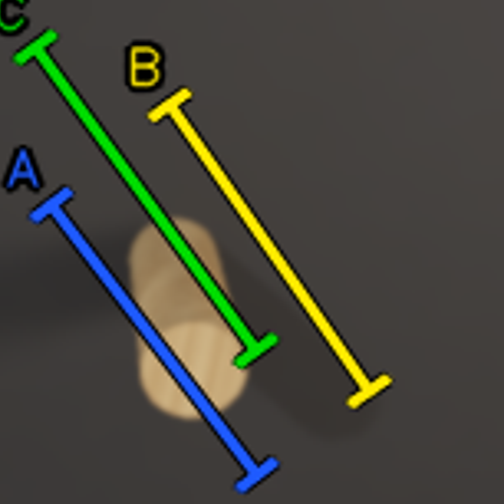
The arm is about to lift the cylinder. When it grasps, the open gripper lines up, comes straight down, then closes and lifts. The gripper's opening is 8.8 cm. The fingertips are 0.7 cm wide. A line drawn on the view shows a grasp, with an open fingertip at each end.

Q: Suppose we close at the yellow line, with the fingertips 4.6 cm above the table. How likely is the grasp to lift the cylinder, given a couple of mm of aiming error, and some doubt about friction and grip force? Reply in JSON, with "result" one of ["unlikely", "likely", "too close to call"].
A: {"result": "unlikely"}
